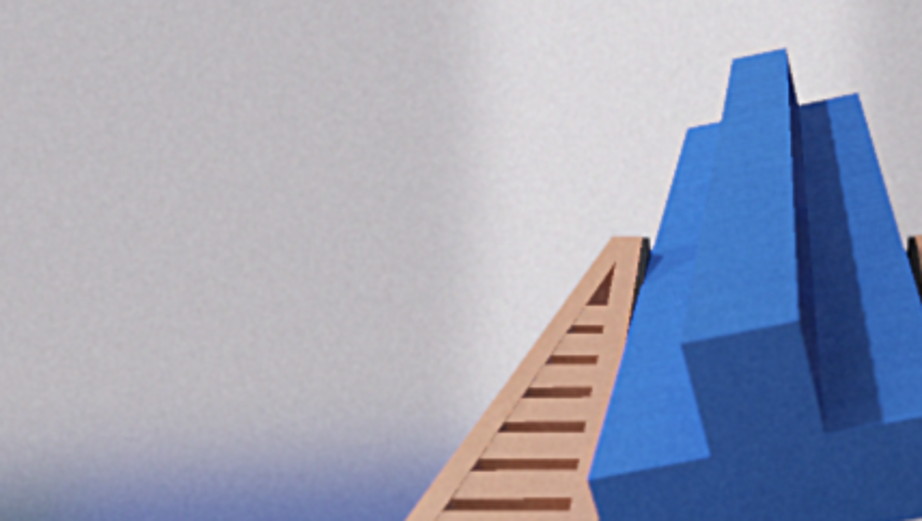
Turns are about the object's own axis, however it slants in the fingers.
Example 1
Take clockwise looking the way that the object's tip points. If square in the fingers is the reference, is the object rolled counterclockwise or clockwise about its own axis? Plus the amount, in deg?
Counterclockwise, 12°

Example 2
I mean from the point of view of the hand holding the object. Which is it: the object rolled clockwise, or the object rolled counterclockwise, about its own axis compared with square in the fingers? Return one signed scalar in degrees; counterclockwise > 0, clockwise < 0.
12

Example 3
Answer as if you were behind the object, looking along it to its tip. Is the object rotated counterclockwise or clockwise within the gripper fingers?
Counterclockwise
